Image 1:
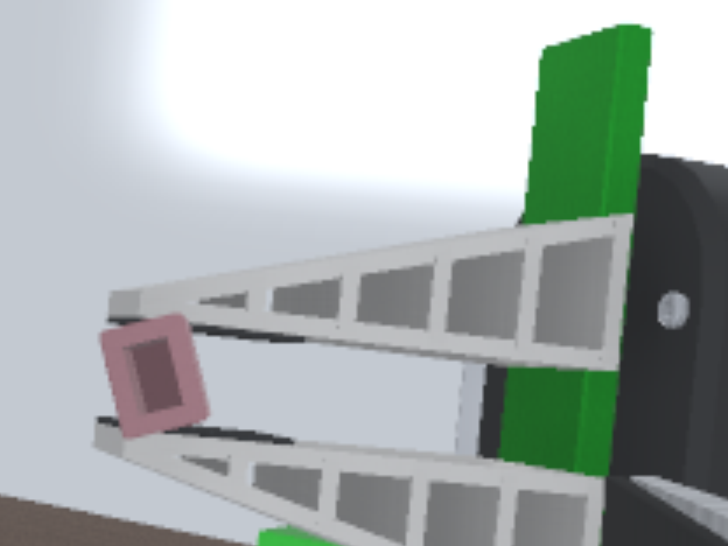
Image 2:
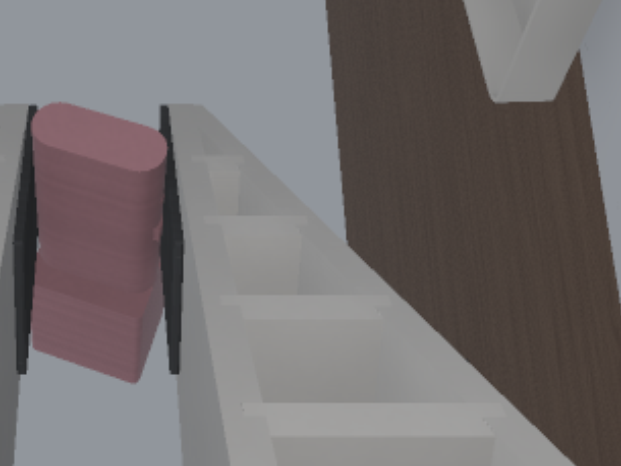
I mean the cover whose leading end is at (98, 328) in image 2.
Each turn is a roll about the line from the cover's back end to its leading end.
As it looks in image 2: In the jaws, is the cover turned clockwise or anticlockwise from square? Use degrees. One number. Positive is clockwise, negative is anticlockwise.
20

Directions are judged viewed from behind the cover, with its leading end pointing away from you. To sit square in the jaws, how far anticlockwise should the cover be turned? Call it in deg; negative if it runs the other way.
20

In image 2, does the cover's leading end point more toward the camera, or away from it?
Away

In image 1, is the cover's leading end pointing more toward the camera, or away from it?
Toward

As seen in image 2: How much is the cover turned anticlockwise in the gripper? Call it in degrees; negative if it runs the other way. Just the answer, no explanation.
-20

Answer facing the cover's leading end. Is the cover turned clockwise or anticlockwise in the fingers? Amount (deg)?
20° anticlockwise
